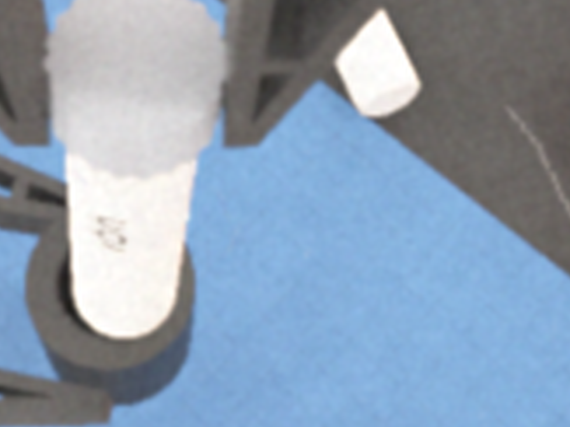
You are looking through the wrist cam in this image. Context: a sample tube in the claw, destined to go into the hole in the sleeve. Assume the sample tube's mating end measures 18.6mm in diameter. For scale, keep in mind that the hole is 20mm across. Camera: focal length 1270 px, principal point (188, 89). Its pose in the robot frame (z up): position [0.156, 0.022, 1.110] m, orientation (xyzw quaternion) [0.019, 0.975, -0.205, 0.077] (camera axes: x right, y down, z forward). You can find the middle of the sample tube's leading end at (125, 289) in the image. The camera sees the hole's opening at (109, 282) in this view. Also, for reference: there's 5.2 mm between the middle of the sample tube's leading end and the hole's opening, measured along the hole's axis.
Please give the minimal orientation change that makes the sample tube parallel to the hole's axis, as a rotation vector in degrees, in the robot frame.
[-5, 3, -1]
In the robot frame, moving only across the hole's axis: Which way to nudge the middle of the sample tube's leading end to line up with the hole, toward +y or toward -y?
-y
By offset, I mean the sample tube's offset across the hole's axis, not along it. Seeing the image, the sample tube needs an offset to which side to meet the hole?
The left
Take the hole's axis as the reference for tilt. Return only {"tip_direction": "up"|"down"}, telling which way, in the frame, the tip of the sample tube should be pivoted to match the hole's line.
{"tip_direction": "up"}
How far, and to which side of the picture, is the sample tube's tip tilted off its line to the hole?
2.7° to the left
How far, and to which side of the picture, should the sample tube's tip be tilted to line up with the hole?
2.7° to the right
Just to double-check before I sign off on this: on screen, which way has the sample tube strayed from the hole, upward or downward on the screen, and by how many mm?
Downward, 2.7 mm
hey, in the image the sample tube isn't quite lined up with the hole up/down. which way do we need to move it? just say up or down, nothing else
up
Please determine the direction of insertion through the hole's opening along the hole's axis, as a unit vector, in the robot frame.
[0.17, -0.01, -0.99]
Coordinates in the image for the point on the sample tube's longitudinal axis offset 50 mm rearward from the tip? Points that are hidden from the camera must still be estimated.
(130, 180)
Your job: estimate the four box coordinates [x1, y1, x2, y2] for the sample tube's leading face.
[80, 248, 169, 332]
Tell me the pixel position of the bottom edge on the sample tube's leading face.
(124, 333)
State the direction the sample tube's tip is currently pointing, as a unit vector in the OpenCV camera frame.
[-0.06, 0.47, 0.88]
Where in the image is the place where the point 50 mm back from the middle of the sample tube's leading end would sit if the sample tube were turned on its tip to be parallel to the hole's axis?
(114, 205)
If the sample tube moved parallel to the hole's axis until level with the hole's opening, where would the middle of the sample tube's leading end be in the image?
(126, 296)
